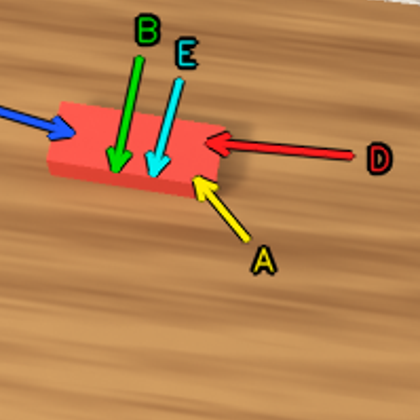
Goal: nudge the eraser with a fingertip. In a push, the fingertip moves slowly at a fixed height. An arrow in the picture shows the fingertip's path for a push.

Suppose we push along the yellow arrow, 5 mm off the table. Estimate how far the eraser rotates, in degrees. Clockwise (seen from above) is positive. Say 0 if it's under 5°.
-12
